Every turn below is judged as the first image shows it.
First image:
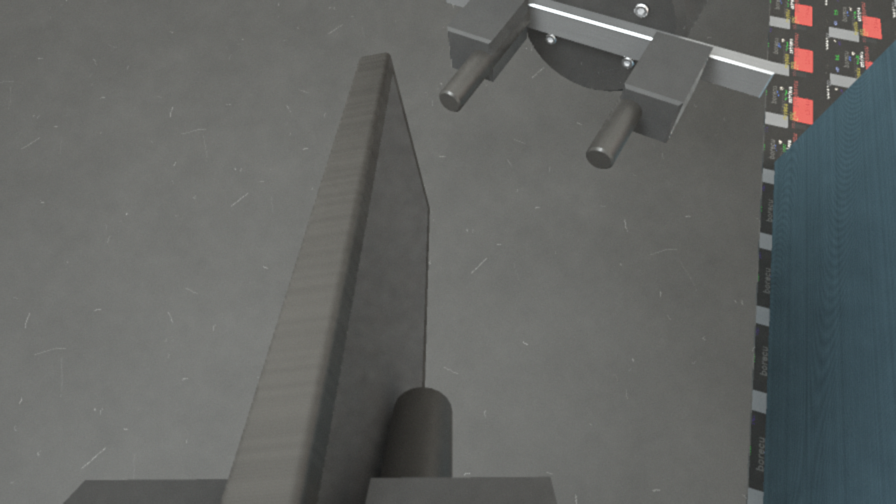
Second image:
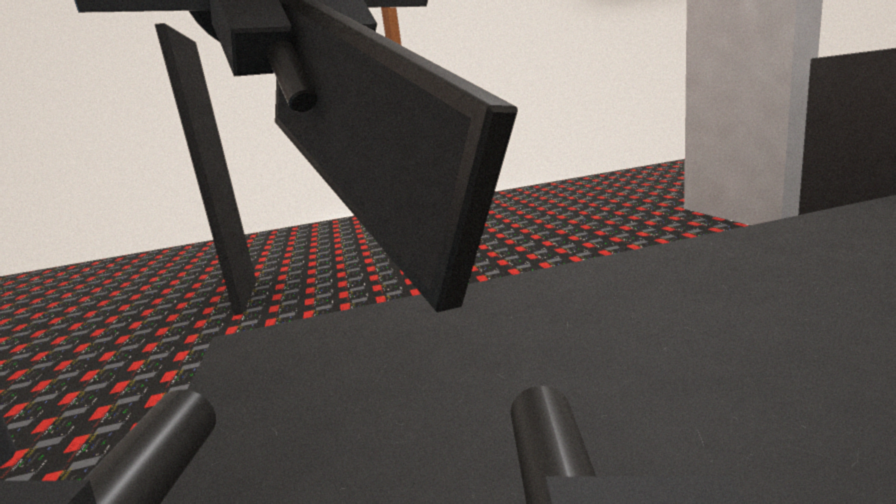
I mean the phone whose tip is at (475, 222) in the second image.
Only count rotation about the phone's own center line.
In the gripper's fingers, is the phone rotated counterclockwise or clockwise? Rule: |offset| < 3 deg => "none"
counterclockwise
